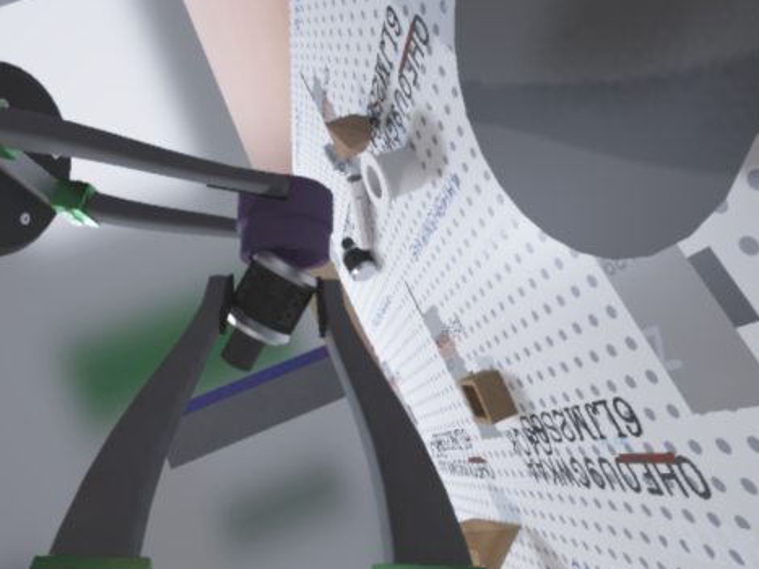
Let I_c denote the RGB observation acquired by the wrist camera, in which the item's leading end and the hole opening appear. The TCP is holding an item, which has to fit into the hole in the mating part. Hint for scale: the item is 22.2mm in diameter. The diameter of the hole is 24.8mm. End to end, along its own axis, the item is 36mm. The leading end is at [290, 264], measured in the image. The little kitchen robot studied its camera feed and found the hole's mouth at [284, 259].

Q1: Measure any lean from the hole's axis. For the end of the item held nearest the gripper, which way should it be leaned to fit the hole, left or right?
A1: right
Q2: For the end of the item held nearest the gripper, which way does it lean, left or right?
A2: left
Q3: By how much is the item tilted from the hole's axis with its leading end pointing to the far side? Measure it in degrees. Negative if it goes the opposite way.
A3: -21
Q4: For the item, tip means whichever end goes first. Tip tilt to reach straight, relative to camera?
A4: 21° away from the camera.
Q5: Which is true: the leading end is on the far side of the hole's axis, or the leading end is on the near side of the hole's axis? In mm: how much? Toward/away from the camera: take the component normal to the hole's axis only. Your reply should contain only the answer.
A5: 12.9 mm to the near side
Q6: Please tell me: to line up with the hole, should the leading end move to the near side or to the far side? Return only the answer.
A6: far side
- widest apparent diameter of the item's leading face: 58 px
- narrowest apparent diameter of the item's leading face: 3 px
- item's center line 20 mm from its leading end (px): [259, 319]
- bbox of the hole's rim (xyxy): [248, 247, 321, 269]
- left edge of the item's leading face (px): [264, 250]
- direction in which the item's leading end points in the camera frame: [0.49, -0.87, -0.09]
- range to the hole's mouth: 18.3 cm
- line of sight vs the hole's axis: 72°
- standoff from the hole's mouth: 5.8 mm
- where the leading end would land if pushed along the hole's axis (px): [290, 246]
